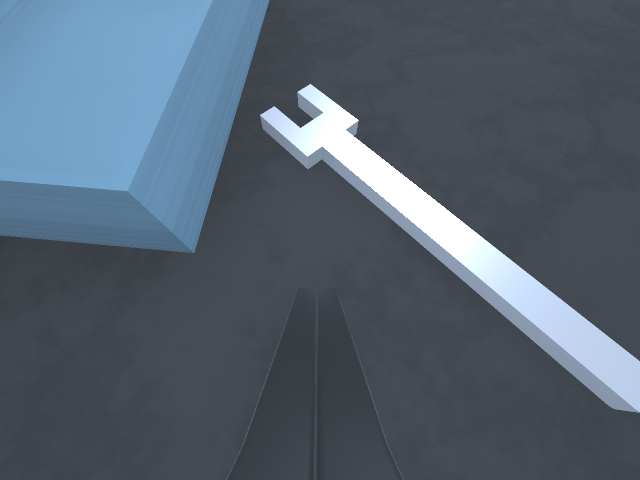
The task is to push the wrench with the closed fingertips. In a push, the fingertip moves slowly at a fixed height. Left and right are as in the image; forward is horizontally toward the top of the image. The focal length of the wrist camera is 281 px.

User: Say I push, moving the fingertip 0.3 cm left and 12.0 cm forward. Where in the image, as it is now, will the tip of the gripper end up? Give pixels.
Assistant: (313, 77)

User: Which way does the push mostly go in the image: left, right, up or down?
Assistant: up

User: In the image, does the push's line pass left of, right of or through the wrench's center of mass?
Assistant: Left of it

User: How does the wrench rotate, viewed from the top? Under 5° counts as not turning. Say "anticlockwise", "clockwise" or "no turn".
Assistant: clockwise
